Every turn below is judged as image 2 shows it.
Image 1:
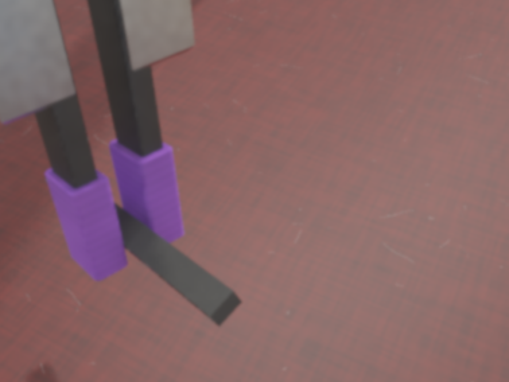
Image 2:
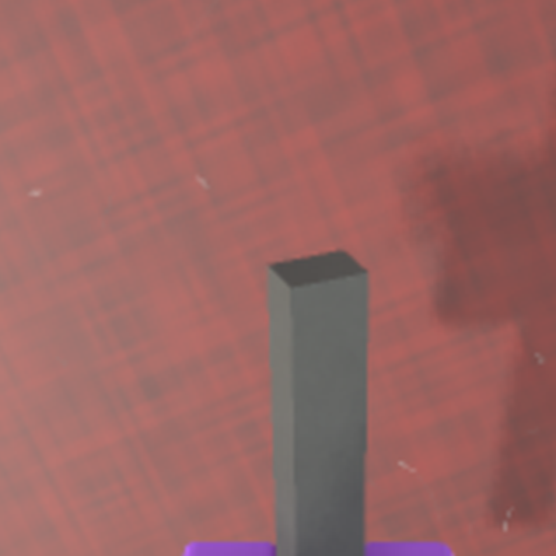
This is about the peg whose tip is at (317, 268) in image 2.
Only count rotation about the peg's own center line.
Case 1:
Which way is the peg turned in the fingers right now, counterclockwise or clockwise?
counterclockwise
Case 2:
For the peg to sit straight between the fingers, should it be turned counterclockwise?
no
